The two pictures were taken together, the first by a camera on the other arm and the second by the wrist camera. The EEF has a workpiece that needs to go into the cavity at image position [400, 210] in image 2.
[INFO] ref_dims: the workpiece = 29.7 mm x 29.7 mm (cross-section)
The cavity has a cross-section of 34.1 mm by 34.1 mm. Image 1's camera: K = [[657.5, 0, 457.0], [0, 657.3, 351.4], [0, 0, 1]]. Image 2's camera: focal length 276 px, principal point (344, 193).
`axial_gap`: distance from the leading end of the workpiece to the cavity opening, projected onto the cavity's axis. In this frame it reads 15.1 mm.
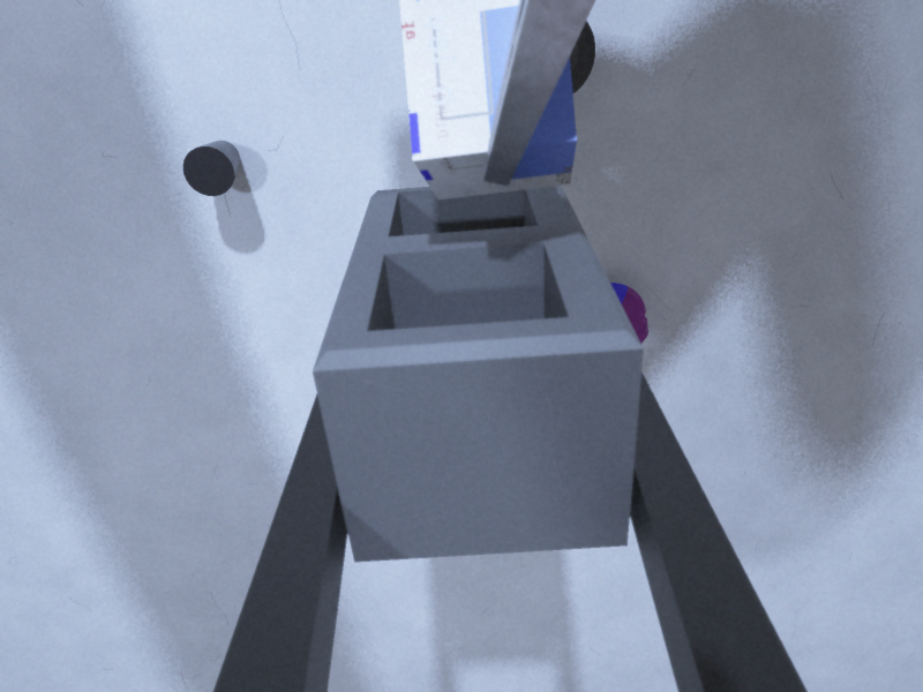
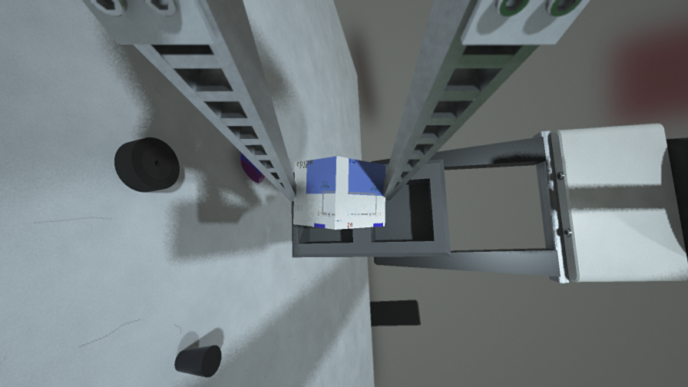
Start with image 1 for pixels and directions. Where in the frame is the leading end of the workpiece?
(499, 173)
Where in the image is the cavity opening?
(465, 282)
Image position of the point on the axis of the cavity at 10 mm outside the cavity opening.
(461, 232)
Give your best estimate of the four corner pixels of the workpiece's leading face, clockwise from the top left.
(412, 160), (577, 140), (570, 184), (438, 199)
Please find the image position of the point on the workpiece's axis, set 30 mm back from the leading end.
(486, 27)
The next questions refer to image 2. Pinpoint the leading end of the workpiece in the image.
(362, 195)
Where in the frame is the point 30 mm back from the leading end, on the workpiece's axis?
(317, 193)
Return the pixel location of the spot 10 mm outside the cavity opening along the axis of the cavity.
(399, 210)
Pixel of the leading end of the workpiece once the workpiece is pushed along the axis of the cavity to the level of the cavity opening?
(367, 198)
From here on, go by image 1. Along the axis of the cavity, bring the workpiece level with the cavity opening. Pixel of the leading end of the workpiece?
(501, 244)
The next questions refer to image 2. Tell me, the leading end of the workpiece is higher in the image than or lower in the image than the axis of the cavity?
higher
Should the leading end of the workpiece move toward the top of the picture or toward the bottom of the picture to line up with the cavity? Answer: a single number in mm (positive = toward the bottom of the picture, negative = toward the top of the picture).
7.6
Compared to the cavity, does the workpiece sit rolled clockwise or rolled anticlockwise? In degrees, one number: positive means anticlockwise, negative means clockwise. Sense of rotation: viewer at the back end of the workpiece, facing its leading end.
-6
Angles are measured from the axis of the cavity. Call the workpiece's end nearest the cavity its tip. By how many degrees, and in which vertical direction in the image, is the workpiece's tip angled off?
2° up
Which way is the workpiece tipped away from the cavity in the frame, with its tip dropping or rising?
rising
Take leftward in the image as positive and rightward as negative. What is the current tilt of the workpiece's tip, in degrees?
-32°
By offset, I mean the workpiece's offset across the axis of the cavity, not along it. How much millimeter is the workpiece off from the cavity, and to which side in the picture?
18.3 mm to the left
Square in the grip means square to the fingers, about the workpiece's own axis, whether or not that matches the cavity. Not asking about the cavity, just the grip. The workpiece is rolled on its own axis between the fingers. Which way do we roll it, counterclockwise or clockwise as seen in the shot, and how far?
Counterclockwise, 3°
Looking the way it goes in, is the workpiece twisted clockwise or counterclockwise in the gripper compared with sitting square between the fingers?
It's twisted clockwise in the gripper.
